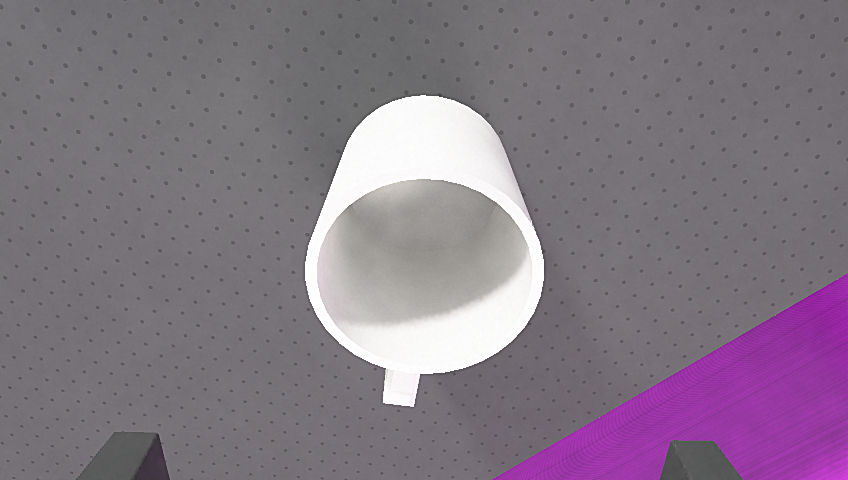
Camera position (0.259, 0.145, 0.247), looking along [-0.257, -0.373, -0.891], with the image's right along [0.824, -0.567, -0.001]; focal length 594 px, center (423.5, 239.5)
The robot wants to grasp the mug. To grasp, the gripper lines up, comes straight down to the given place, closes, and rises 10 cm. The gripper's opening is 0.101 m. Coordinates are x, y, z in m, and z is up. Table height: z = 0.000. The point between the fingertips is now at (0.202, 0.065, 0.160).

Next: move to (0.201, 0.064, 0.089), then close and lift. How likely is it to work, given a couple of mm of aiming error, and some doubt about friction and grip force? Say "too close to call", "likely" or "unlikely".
unlikely

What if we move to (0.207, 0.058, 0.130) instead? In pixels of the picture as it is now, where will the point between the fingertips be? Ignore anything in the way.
(449, 386)

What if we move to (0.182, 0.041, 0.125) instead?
(408, 453)
